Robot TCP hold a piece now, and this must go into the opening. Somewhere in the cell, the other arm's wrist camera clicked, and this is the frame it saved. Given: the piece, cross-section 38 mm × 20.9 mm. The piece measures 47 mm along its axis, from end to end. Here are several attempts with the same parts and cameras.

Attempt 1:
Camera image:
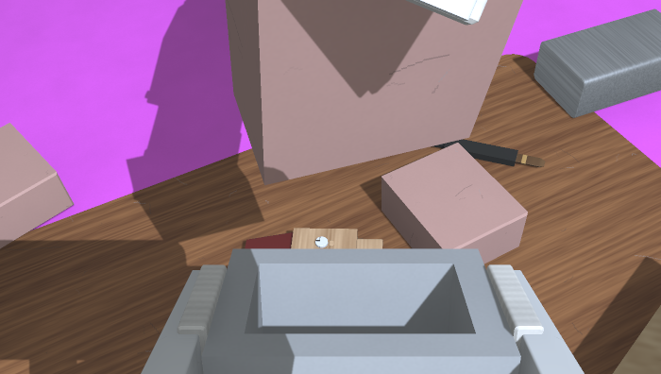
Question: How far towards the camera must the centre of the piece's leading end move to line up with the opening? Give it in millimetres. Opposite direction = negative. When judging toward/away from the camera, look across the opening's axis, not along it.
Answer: 2

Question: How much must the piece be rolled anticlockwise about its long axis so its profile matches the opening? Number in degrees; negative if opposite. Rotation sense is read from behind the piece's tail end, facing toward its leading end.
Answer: -19.9

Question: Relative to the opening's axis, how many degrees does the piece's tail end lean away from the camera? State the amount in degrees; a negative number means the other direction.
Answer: -32.2

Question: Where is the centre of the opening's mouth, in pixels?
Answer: (358, 295)

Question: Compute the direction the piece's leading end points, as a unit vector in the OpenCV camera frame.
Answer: [-0.07, 0.51, 0.86]

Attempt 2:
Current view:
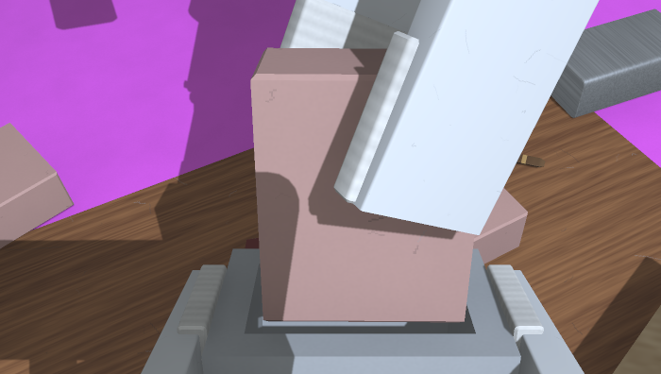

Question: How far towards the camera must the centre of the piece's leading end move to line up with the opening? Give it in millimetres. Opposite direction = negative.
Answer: 0

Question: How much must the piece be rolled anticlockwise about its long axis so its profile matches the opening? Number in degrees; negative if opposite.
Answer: 0.0

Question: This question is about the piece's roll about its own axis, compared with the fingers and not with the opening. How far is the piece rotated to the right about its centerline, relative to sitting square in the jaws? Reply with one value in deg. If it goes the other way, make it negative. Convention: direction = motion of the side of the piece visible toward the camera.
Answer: -24.0

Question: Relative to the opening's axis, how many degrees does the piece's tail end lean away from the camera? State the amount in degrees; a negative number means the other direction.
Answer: -0.1

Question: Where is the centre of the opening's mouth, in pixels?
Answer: (358, 295)

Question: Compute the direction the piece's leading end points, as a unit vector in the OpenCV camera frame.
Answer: [-0.01, 0.89, 0.45]

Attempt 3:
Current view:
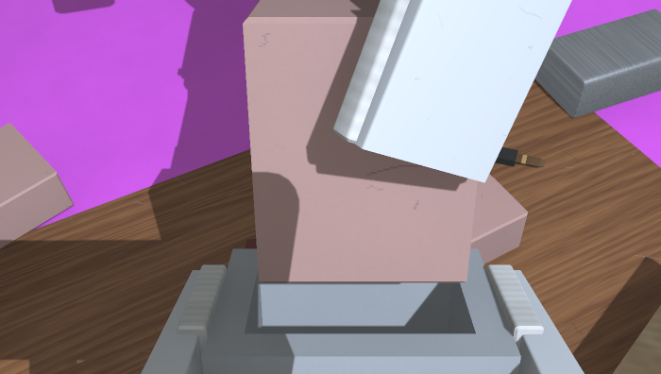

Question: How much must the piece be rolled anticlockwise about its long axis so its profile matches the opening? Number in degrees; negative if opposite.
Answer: 0.0

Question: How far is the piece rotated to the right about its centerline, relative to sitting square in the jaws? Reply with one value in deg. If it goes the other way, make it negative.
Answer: -25.0

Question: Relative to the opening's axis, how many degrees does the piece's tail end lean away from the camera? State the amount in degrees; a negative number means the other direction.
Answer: -0.1

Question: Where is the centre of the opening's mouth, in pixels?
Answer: (358, 295)

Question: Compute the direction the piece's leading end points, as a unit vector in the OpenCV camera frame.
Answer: [0.00, 0.89, 0.45]

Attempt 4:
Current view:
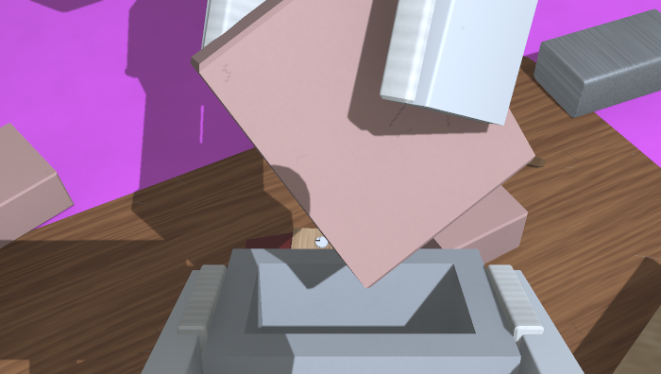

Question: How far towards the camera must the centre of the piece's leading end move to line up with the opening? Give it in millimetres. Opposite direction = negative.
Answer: 1

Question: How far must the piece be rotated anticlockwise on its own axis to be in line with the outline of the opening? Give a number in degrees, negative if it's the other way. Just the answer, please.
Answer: -18.2

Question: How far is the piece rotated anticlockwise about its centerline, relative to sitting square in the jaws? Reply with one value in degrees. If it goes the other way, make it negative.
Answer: -26.0

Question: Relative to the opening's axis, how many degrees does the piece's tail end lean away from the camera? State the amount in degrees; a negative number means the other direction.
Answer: -5.1

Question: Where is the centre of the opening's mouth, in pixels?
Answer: (358, 295)

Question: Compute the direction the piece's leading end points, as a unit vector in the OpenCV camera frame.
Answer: [0.55, 0.73, 0.39]

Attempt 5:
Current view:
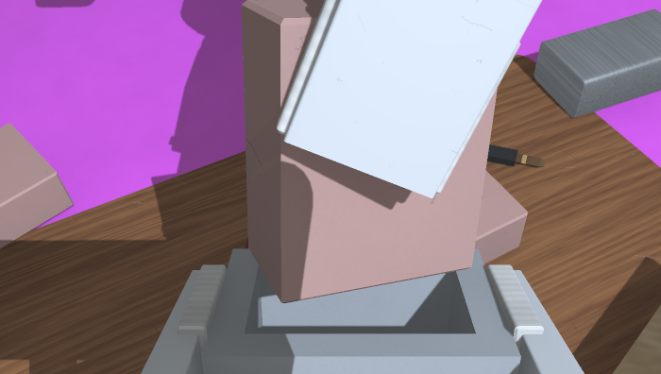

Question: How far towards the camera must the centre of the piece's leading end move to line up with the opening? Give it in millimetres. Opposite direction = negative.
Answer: -2

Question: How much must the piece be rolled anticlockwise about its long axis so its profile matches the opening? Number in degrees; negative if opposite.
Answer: -22.2

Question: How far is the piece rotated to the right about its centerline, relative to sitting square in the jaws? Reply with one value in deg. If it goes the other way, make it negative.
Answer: 22.2

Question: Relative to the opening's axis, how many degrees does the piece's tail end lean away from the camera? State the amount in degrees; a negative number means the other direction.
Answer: 0.9

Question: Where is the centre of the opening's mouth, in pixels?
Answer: (358, 295)

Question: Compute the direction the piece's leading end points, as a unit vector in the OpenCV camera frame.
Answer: [-0.03, 0.90, 0.44]

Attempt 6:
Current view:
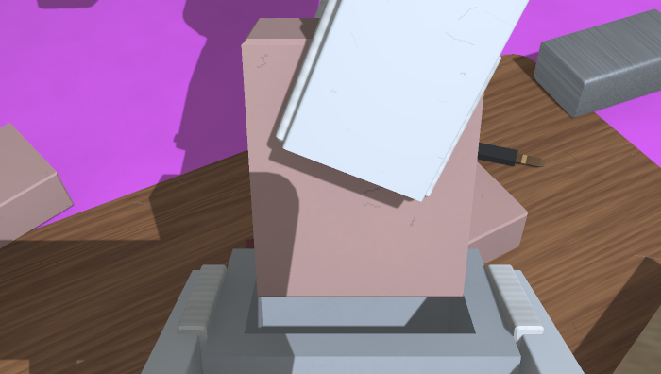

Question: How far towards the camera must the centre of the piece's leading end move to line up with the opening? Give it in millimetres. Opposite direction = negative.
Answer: 0

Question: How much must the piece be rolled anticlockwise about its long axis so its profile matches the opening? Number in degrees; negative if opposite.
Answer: 0.0

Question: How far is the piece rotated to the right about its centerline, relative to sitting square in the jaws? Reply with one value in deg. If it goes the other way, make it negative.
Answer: 0.0

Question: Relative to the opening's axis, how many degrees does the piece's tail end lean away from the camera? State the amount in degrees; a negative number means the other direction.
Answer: 0.0

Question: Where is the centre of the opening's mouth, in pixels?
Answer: (358, 295)

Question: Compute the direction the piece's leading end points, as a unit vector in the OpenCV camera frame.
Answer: [0.00, 0.89, 0.45]

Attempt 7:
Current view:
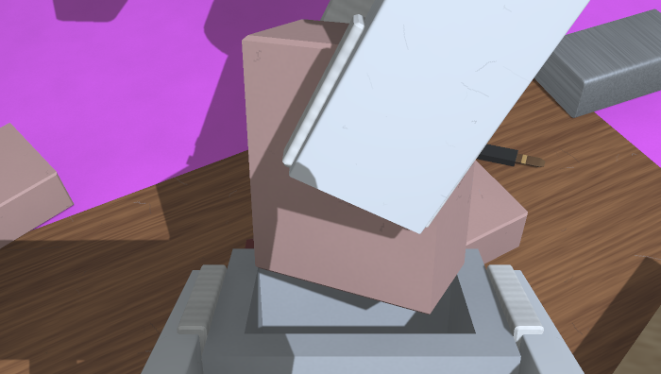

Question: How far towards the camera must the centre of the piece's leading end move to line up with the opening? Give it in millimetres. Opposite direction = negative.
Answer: 5

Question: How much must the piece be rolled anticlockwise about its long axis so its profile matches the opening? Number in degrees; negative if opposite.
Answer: 27.1

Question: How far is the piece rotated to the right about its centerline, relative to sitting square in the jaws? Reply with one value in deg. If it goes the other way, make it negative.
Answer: -26.8

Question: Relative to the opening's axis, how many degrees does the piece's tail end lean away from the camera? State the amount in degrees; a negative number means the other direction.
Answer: 0.3

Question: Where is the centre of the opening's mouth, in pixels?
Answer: (358, 295)

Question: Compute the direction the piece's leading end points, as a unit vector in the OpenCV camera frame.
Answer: [0.00, 0.89, 0.45]

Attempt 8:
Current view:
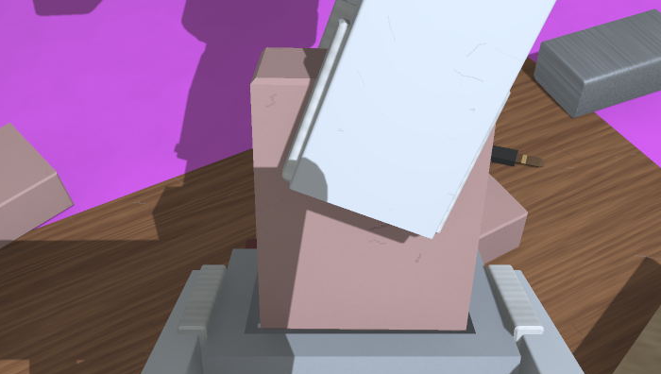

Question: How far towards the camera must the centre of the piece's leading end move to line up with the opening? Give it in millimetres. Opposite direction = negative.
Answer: -3

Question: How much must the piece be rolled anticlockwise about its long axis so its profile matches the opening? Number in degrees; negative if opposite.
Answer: -0.7

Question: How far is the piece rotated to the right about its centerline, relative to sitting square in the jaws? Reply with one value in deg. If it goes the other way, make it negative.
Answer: 0.1

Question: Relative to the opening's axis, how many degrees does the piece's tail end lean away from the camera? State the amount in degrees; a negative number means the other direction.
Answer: -1.6

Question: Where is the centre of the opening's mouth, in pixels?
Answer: (358, 295)

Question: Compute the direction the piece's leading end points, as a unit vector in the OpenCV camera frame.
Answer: [-0.02, 0.88, 0.48]
